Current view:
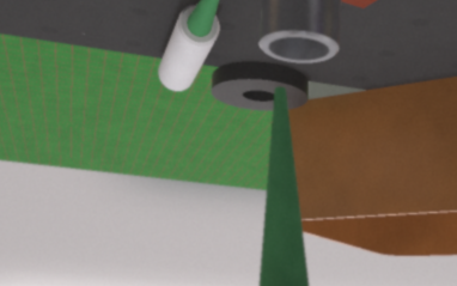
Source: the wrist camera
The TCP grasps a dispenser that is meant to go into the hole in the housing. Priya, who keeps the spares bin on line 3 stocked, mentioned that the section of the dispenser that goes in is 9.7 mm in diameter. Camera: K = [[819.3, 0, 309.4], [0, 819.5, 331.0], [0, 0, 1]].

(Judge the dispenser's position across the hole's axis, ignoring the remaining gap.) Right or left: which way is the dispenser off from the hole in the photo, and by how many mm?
Left, 2.8 mm
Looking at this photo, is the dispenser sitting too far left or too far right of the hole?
It's sitting too far left.
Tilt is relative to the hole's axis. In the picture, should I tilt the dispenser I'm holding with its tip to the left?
No
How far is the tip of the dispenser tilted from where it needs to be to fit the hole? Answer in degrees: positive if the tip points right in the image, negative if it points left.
-4°
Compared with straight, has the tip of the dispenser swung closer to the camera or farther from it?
farther
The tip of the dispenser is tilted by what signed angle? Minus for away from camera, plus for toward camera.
-10°
